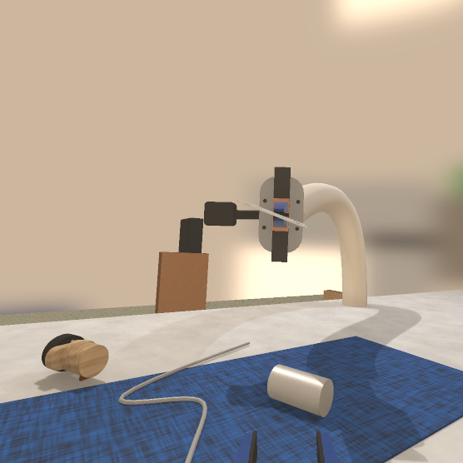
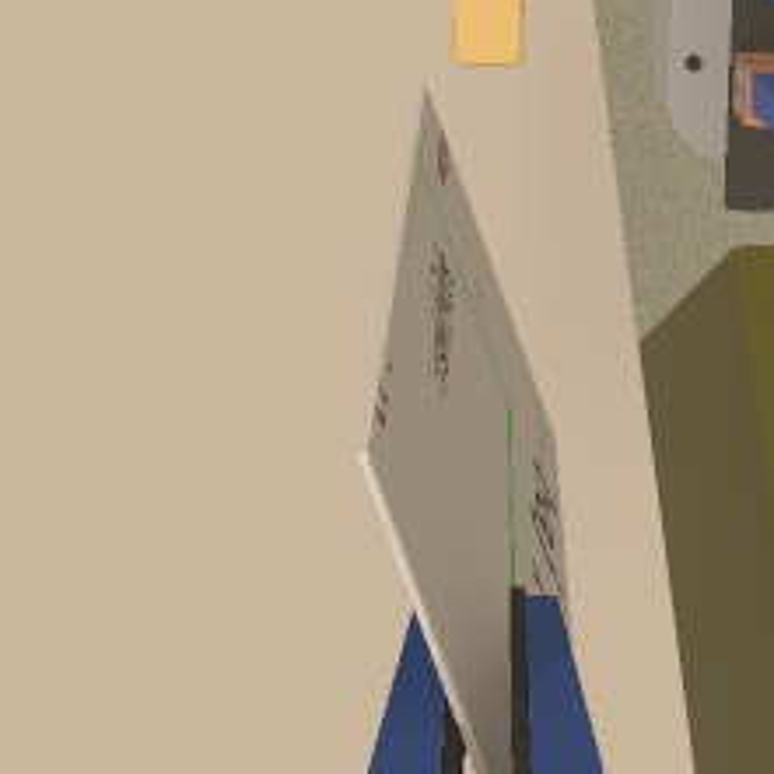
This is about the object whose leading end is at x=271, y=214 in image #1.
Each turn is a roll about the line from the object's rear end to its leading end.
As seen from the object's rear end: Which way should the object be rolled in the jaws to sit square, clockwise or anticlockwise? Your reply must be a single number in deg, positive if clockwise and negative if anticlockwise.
19
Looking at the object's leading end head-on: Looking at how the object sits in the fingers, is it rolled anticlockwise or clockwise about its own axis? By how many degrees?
19° clockwise
